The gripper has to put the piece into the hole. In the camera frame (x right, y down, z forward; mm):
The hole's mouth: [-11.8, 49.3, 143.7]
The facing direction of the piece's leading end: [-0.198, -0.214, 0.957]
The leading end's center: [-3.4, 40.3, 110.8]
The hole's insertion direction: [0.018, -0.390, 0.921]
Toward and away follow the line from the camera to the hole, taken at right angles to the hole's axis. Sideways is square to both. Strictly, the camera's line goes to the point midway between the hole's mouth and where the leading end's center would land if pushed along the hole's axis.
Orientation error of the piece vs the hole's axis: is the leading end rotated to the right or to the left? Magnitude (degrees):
Left, 11°
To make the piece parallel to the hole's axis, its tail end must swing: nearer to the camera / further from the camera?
Further
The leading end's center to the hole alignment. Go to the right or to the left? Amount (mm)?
Left, 6.6 mm
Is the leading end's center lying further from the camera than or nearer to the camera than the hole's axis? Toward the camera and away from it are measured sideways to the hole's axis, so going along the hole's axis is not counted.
Nearer
